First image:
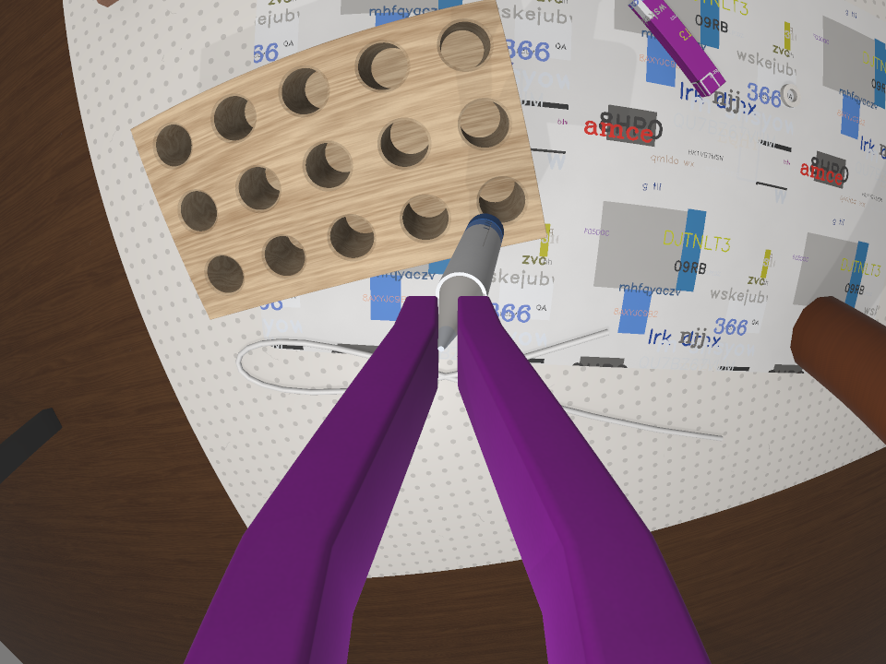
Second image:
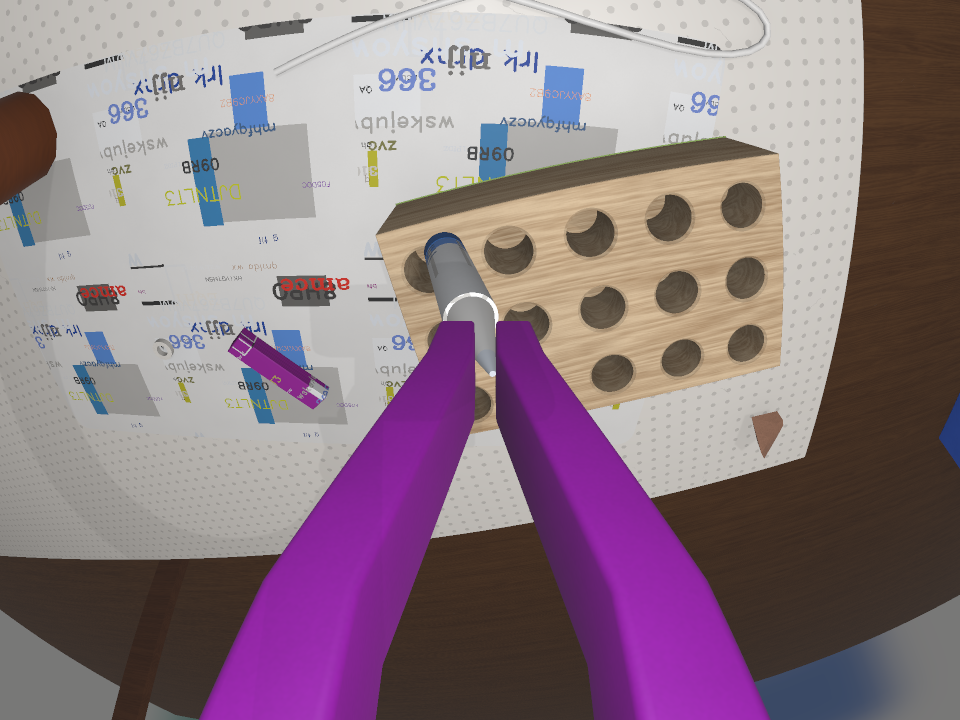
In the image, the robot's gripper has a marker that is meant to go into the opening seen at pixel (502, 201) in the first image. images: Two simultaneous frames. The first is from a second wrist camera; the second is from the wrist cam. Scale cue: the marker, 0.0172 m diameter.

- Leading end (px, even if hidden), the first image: x=485, y=230
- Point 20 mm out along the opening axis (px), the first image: x=507, y=212
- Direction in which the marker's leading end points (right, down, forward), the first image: [0.20, -0.50, 0.85]
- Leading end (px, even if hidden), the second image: x=443, y=250
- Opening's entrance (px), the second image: x=427, y=271
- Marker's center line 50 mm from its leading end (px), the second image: x=461, y=293
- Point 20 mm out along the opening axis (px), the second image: x=423, y=288
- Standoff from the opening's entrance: 7.6 mm
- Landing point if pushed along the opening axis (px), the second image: x=445, y=245
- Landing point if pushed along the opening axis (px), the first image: x=484, y=225

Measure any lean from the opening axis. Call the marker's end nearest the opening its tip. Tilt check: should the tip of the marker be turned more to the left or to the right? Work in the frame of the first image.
left

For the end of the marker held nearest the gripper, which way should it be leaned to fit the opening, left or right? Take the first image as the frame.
right

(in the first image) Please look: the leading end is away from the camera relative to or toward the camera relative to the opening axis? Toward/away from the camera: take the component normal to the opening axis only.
Away

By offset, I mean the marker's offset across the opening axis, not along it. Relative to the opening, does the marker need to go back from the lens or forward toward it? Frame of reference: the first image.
Forward toward the lens, 8.9 mm.

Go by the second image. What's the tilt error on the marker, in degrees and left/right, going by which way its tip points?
10° left

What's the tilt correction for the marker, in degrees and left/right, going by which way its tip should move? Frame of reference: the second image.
10° right
